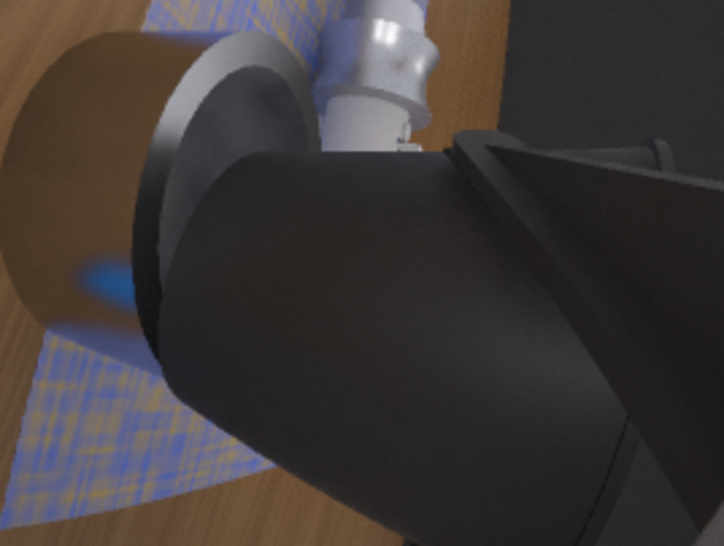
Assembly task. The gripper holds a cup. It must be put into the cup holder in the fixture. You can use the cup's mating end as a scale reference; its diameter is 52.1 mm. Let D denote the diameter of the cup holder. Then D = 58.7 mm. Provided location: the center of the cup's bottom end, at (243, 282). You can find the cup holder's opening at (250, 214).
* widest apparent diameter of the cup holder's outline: 295 px
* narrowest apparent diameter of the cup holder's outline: 146 px
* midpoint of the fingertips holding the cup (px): (445, 333)
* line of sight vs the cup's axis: 63°
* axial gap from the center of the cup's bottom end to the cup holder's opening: 2.1 mm
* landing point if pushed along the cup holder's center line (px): (234, 280)
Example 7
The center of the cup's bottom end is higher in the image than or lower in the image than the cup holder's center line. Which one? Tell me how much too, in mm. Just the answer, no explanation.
lower, 13.5 mm
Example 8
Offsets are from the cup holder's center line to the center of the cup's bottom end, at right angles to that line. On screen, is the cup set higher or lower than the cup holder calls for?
lower
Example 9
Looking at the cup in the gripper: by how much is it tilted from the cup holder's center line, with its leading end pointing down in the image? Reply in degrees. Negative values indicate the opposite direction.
-4
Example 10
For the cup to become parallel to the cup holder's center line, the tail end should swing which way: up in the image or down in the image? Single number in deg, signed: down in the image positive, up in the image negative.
-4
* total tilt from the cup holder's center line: 4°
